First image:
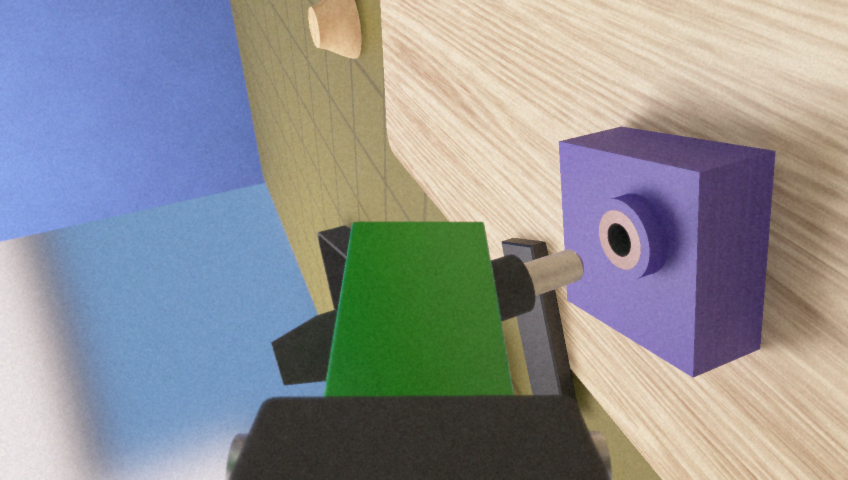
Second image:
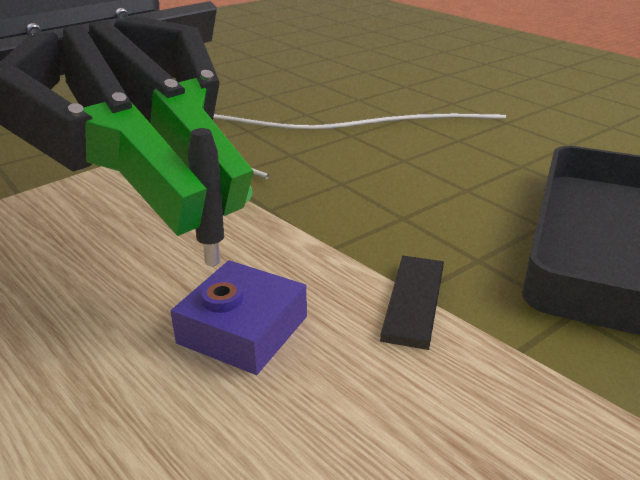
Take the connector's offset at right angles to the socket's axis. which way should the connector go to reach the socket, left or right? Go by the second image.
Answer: right
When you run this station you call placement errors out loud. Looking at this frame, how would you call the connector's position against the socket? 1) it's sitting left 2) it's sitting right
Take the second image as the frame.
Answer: 1
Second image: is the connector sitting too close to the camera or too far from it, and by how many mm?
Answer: too far from the camera, 2.1 mm
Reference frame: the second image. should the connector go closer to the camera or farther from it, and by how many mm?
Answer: closer to the camera, 2.1 mm
